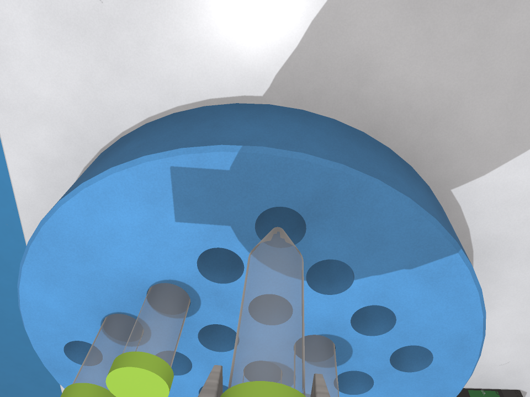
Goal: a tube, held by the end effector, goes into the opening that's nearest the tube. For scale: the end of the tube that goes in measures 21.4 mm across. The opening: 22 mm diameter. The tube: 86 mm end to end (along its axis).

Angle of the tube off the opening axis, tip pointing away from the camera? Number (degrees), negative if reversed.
0
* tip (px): (277, 232)
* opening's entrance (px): (280, 228)
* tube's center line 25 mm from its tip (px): (274, 272)
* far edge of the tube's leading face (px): (277, 237)
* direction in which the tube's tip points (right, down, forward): [0.07, -0.54, 0.84]
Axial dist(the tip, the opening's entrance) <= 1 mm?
no
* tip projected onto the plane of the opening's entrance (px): (278, 227)
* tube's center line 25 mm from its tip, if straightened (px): (274, 272)
